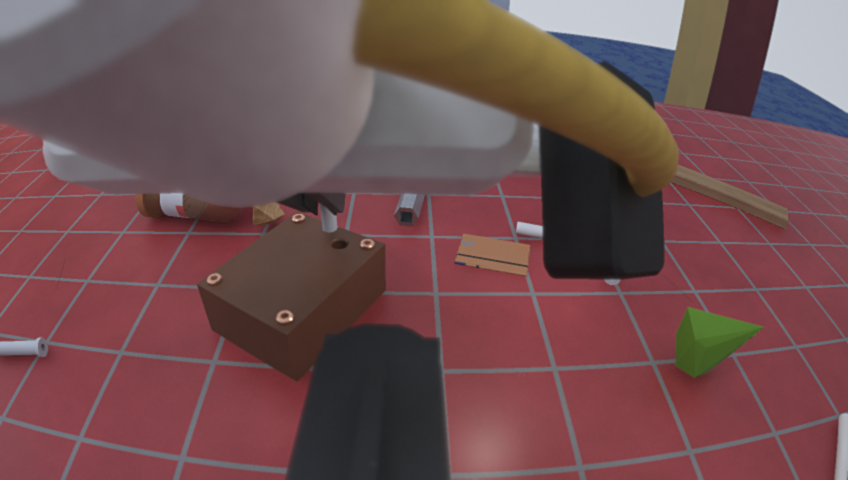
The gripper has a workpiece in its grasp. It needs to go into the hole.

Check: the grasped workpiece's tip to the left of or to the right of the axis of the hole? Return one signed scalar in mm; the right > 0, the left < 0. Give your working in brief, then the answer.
Leading end at [329, 227], hole at [339, 243]
Gap along the axis ≈ 3.3 mm
Pushed straight in, it lands at [330, 234]
Its miss has a component of 8.3 px to the left
Scale that way ≈ 2.31 px/mm
Offset = 8.3 / 2.31 = 3.6 mm
Answer: -3.6
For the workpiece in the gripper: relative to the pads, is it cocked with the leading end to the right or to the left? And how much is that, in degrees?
2° right
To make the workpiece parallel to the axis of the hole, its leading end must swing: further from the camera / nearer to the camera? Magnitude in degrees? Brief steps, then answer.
If it were straight, the workpiece would be seen about 57° from end-on
It's seen about 54° from end-on
Its back end leans 57 - 54 = 3° nearer to the camera, so its leading end points further from the camera
Answer: 3° nearer
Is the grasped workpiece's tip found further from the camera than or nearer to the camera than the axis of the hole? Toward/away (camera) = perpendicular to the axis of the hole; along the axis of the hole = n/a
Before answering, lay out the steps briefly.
Leading end at [329, 227], hole at [339, 243]
Gap along the axis ≈ 3.3 mm
Pushed straight in, it lands at [330, 234]
Its miss has a component of 10.0 px further from the camera
Scale that way ≈ 1.32 px/mm
Offset = 10.0 / 1.32 = 7.6 mm
Answer: further
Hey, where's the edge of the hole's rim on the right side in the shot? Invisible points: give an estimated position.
[347, 242]
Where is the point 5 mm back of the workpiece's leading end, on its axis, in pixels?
[328, 218]
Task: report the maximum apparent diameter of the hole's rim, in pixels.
16
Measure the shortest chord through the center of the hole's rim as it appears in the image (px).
9
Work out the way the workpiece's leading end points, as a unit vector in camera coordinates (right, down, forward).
[-0.02, 0.79, 0.62]
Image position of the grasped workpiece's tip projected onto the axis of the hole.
[339, 237]
